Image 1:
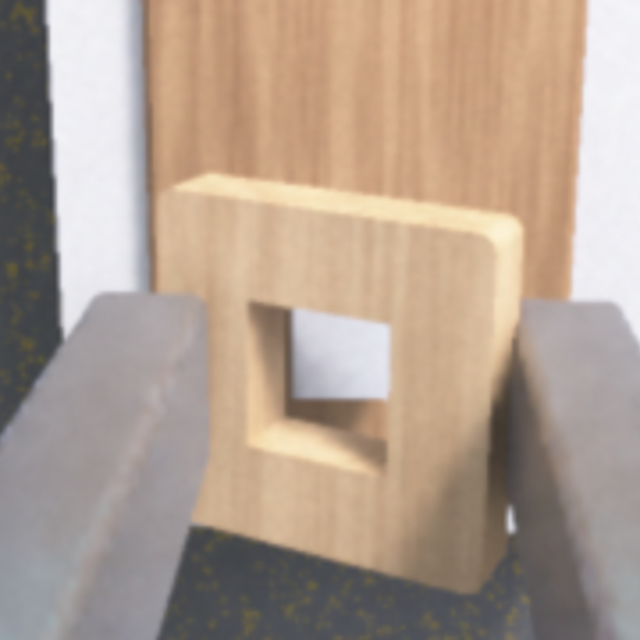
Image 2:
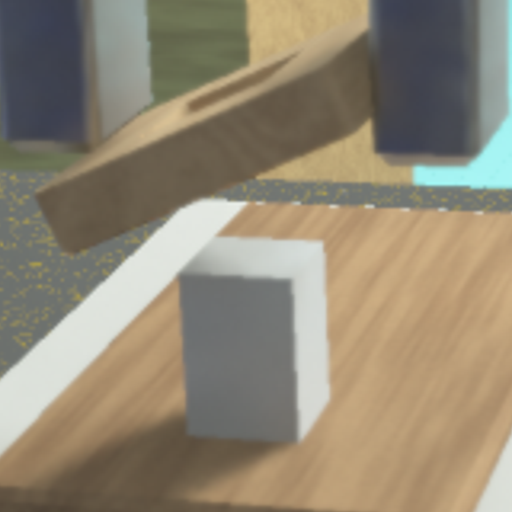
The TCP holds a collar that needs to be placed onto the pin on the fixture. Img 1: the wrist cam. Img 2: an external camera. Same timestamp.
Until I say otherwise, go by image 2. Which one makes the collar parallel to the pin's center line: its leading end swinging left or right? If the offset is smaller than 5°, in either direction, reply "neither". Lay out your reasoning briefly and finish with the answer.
Leading end at (254, 154)
10 mm back along its center line: (205, 54)
If it were straight, that would be at (249, 46)
The difference has a component of 44.2 px left
At about 11.19 px/mm, that's 44.2 / 11.19 = 3.9 mm
Its rear end leans asin(3.9 / 10) = 23° that way, so its leading end points right
Final answer: Left

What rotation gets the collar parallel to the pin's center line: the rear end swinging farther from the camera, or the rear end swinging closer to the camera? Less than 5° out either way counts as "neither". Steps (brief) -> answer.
If it were straight, the collar would be seen about 74° from end-on
It's seen about 83° from end-on
Its rear end leans 83 - 74 = 9° farther from the camera, so its leading end points closer to the camera
Final answer: Closer

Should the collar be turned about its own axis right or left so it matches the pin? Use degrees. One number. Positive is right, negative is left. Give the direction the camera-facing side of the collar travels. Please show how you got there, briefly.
Across its leading end, its midline runs from (118, 213) to (398, 92)
Matched to the pin, that would run from (118, 213) to (398, 92)
So it's rolled about 0°
Final answer: 0

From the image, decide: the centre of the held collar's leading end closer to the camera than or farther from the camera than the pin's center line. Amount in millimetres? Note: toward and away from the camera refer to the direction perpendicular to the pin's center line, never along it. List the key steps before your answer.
Image 2: leading end at (254, 154), pin at (251, 256)
Image 1: leading end at (350, 361), pin at (351, 345)
Let g be the gap along the axis, d the offset away from image 2's camera, and s the offset to the right in image 2
s ≈ 0.7 mm
In image 2 it looks 9.3 mm out along the axis: 0.95 g + 0.31 d = 9.3
In image 1 it looks 1.4 mm out along the axis: 0.37 g - 0.87 d - 0.32 s = 1.4
Solving: g = 9.1 mm, d = 2.0 mm
Final answer: Farther, 2.0 mm
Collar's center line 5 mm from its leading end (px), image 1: (322, 382)
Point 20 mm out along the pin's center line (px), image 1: (345, 443)
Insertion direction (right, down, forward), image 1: [-0.01, -0.25, 0.97]
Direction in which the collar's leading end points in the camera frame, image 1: [0.41, -0.20, 0.89]
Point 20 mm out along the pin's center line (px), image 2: (241, 41)
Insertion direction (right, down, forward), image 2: [0.03, 0.94, 0.33]
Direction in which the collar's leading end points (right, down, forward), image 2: [0.43, 0.88, 0.18]
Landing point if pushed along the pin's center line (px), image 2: (259, 249)
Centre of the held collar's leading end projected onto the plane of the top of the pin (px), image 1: (352, 323)
